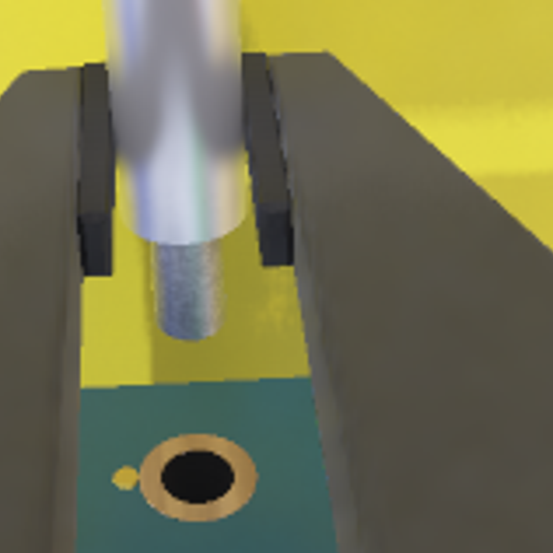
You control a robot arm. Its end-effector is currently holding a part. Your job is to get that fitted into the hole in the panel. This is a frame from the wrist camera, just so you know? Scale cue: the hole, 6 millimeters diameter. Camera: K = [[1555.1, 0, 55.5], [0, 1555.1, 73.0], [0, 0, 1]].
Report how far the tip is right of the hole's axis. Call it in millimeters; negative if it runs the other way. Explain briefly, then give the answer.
Tip at (191, 326), hole at (197, 476)
Gap along the axis ≈ 13.9 mm
Pushed straight in, it lands at (198, 455)
Its miss has a component of 2.4 px right
Scale that way ≈ 12.19 px/mm
Offset = 2.4 / 12.19 = 0.2 mm
Answer: +0.2
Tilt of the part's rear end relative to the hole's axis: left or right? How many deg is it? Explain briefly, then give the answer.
Tip at (191, 326)
20 mm back along its center line: (176, 103)
If it were straight, that would be at (178, 112)
The difference has a component of 1.4 px left
At about 13.92 px/mm, that's 1.4 / 13.92 = 0.1 mm
Its rear end leans asin(0.1 / 20) = 0° that way
Answer: 0°
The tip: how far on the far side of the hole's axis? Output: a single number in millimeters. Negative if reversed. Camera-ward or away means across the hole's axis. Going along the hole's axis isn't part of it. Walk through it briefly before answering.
Tip at (191, 326), hole at (197, 476)
Gap along the axis ≈ 13.9 mm
Pushed straight in, it lands at (198, 455)
Its miss has a component of 21.4 px farther from the camera
Scale that way ≈ 8.95 px/mm
Offset = 21.4 / 8.95 = 2.4 mm
Answer: +2.4
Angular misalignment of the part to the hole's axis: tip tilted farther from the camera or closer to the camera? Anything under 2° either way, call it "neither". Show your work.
Tip at (191, 326)
20 mm back along its center line: (176, 103)
If it were straight, that would be at (178, 112)
The difference has a component of 8.7 px farther from the camera
At about 7.49 px/mm, that's 8.7 / 7.49 = 1.2 mm
Its rear end leans asin(1.2 / 20) = 3° that way, so its tip points closer to the camera
Answer: Closer
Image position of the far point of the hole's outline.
(196, 450)
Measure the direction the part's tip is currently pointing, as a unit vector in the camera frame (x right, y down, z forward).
[0.09, 0.88, 0.46]
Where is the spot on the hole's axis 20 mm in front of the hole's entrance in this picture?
(186, 285)
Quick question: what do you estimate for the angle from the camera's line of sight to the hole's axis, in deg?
44°
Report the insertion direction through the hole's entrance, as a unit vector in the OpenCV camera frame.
[0.09, 0.85, 0.52]
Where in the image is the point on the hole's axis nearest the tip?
(189, 346)
